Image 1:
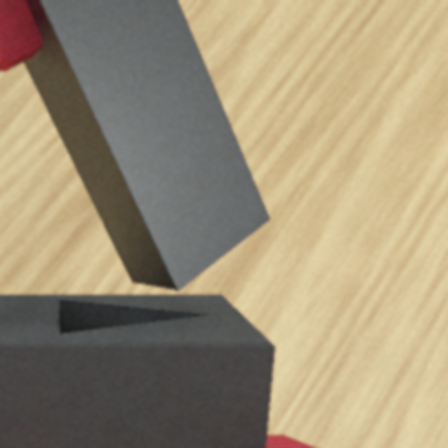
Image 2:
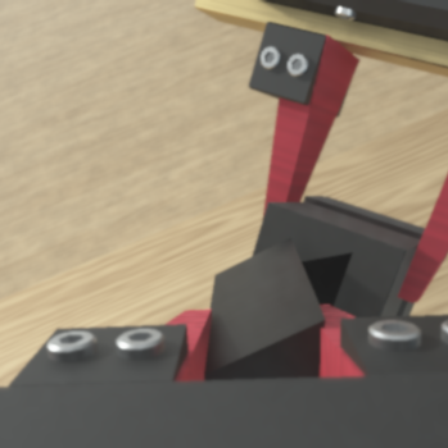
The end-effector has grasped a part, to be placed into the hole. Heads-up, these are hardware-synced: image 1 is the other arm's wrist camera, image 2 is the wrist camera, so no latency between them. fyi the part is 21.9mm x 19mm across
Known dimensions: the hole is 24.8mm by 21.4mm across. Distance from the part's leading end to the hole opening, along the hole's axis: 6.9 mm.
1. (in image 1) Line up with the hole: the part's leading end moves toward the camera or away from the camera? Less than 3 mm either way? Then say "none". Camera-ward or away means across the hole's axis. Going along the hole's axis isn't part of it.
none

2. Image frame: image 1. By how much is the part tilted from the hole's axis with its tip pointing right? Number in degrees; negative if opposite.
27

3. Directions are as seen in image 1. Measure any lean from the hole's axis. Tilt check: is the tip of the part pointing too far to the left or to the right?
right

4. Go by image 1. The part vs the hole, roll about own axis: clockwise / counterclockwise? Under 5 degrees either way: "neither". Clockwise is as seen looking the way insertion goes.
Counterclockwise

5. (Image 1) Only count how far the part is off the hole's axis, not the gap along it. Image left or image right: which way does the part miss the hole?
Image right

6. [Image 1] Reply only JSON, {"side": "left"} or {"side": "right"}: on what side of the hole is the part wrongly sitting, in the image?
{"side": "right"}

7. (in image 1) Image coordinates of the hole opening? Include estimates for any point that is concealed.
x=109, y=314

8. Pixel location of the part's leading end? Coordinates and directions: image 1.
x=192, y=264

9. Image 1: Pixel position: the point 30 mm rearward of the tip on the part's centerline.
x=93, y=50

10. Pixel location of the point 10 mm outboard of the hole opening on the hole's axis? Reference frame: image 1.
x=110, y=241

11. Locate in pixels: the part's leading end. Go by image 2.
x=263, y=277

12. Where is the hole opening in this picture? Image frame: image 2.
x=311, y=287

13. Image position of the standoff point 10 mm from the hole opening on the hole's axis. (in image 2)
x=298, y=292

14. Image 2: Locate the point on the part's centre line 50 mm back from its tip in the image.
x=274, y=355

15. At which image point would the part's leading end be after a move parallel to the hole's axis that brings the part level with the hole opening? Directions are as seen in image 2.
x=273, y=274

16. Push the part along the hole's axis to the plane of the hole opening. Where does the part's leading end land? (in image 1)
x=189, y=314
